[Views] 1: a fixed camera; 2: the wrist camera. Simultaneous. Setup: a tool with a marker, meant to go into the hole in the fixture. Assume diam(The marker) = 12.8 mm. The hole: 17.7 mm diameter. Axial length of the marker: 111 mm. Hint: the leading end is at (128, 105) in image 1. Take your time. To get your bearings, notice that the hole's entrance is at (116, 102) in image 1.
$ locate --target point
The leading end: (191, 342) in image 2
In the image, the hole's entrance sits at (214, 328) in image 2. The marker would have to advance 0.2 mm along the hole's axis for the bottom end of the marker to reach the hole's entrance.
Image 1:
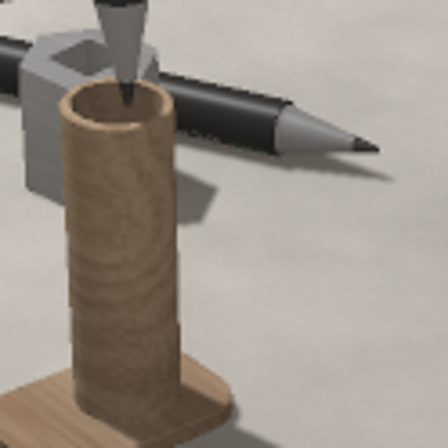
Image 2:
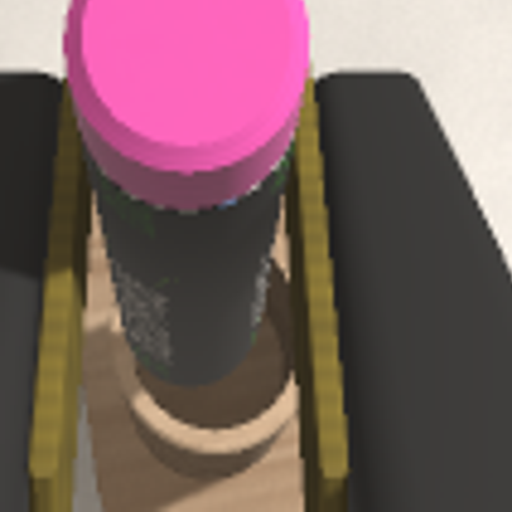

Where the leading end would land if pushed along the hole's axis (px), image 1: (128, 106)
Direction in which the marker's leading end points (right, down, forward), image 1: [-0.01, 0.75, 0.66]
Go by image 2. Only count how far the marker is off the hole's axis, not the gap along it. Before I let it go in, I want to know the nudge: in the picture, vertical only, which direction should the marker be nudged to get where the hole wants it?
Up
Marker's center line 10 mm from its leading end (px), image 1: (124, 56)
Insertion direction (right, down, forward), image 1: [-0.04, 0.76, 0.65]
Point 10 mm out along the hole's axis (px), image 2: (215, 317)
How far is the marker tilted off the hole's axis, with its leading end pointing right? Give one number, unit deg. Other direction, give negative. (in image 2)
0.2
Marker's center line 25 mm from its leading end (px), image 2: (190, 302)
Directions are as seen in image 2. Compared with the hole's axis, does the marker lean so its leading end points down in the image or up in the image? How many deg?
1.9° down
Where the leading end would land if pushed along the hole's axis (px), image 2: (191, 342)
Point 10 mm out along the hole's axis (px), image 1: (115, 53)
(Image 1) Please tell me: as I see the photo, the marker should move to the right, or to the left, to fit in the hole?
To the left
